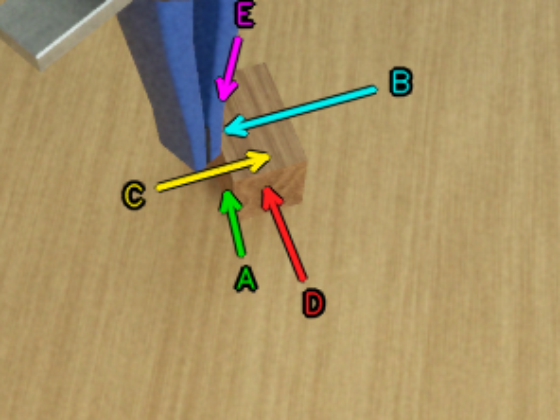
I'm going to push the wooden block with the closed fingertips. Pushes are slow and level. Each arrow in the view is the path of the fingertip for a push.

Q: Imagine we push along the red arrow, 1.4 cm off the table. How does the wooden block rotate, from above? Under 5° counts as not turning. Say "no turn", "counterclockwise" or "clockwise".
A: no turn
